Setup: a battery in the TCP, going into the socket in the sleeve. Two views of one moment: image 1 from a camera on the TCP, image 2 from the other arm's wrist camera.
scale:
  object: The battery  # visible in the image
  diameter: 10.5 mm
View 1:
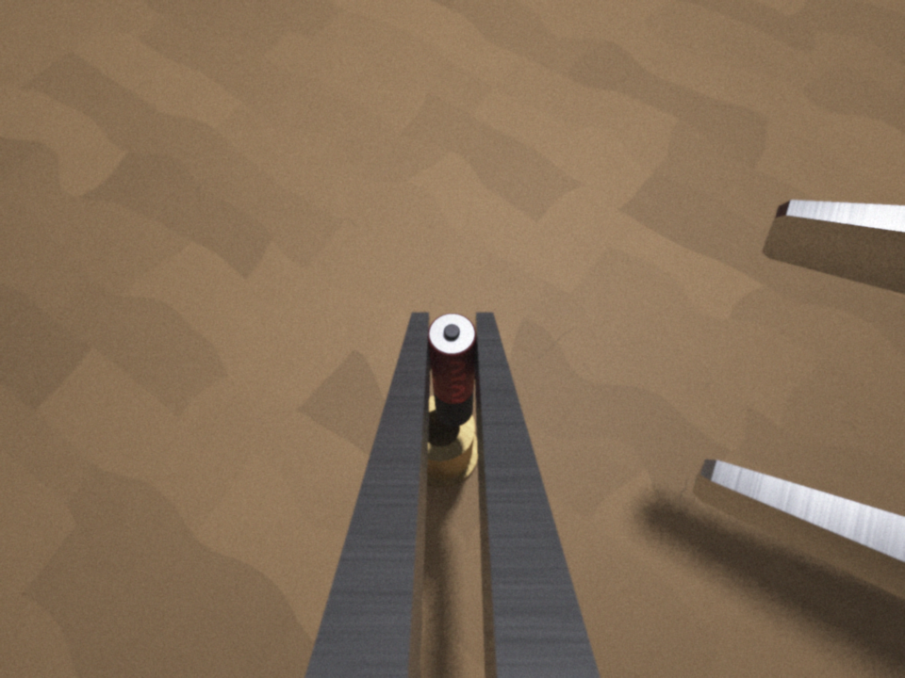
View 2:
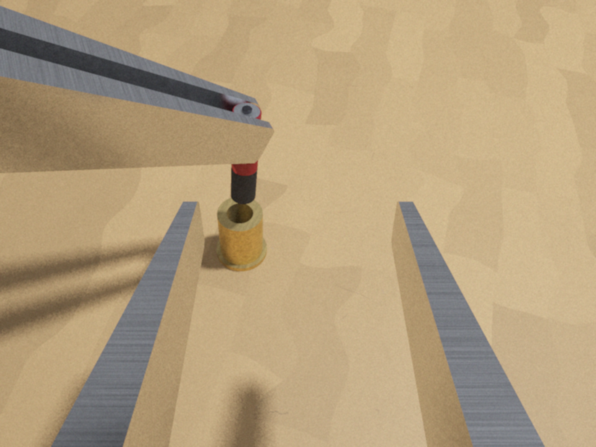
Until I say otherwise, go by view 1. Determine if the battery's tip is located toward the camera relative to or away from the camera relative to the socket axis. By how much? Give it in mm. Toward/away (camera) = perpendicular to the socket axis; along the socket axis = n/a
0 mm
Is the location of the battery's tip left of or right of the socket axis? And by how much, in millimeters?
right, 4 mm
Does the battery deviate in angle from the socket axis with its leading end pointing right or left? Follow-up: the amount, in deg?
0 degrees
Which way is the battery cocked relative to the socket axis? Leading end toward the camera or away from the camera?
toward
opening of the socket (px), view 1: (440, 427)
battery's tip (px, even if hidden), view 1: (454, 409)
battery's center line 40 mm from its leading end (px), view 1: (452, 342)
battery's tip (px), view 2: (243, 195)
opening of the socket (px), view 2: (239, 213)
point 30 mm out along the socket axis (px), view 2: (237, 165)
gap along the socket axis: 16 mm
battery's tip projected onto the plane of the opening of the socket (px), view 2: (244, 219)
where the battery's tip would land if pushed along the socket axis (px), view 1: (454, 426)
